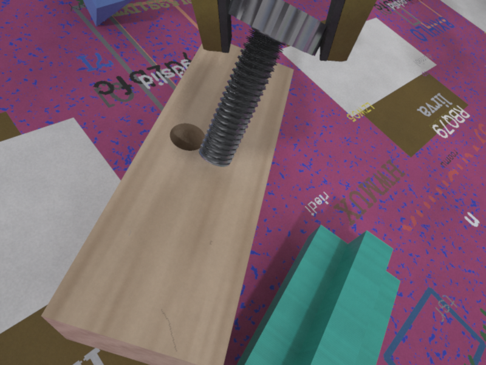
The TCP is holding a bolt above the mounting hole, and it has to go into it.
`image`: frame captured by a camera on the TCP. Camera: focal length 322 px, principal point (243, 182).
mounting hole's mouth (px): (187, 136)
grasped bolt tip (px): (214, 157)
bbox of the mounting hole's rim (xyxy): [169, 123, 205, 150]
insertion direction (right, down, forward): [-0.27, 0.54, 0.80]
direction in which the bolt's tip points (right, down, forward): [-0.41, 0.80, 0.44]
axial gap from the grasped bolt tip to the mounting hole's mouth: 6 mm
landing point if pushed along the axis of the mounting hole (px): (210, 169)
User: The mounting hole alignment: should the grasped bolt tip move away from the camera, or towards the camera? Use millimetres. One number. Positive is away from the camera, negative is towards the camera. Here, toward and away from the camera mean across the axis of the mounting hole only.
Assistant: 10
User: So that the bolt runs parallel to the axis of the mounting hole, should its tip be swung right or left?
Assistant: right
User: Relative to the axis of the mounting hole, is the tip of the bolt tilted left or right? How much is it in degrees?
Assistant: left, 7 deg
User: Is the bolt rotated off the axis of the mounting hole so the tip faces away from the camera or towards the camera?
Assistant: towards
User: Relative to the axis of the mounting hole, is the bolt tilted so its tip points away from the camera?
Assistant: no
